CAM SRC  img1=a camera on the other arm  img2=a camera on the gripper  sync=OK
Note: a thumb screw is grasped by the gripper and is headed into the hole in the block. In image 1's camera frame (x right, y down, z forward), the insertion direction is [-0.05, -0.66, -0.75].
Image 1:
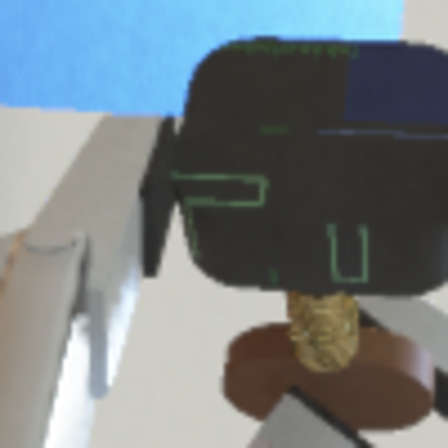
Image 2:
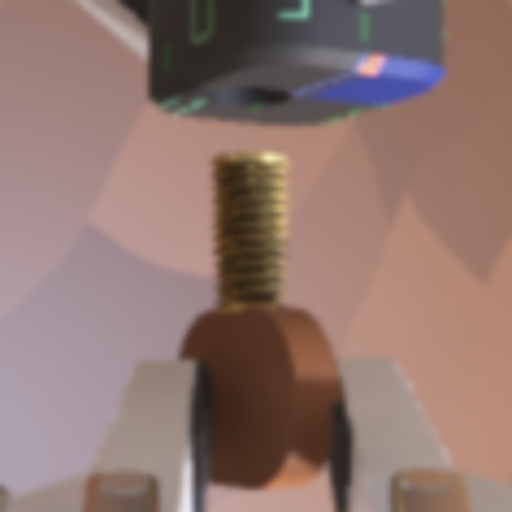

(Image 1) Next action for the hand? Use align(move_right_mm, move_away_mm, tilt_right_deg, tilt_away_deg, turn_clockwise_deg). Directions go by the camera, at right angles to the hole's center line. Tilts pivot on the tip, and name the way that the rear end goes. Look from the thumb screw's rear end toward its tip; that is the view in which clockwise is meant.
align(0.0, 0.0, 0, 0, 0)
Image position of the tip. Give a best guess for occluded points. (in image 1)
[318, 270]
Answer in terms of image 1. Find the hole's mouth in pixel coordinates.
[315, 236]
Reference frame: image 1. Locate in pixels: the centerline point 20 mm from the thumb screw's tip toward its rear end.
[325, 345]
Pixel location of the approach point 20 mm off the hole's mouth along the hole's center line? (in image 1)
[322, 318]
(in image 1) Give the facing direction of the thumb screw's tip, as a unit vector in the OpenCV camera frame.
[-0.05, -0.65, -0.75]
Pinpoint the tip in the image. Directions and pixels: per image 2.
[249, 158]
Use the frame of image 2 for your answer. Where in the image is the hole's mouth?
[249, 97]
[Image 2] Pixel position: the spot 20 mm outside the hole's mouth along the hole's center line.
[249, 256]
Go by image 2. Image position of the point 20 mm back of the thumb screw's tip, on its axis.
[250, 318]
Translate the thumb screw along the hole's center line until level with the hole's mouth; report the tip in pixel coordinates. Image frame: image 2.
[249, 97]
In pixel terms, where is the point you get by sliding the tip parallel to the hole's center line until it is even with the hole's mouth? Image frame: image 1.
[315, 236]
